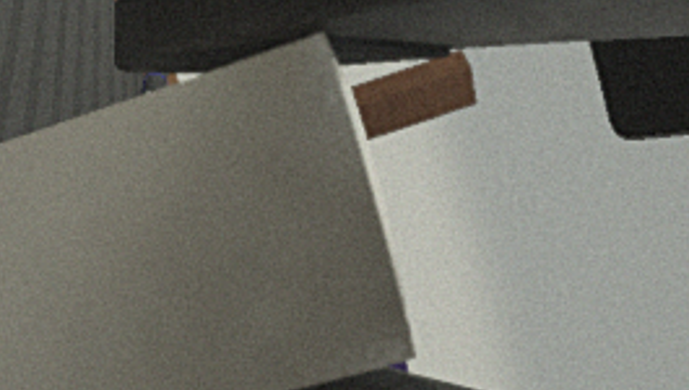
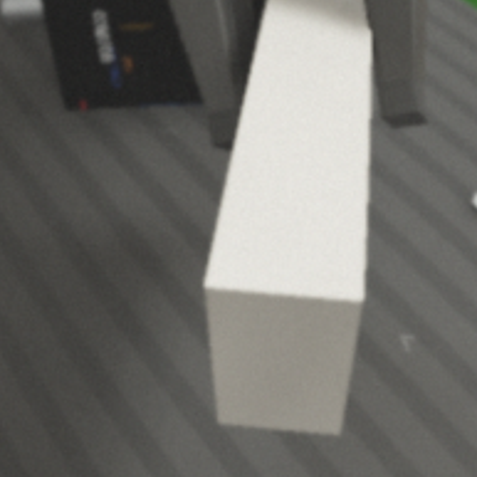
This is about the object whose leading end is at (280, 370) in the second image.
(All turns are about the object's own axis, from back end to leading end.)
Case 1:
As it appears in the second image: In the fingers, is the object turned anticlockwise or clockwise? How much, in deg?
Clockwise, 18°

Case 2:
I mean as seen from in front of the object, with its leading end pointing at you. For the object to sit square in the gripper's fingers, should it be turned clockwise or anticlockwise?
Anticlockwise

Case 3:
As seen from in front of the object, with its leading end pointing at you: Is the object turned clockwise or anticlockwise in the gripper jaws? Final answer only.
Clockwise

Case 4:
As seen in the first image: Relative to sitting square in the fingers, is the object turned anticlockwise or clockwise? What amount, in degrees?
Anticlockwise, 18°
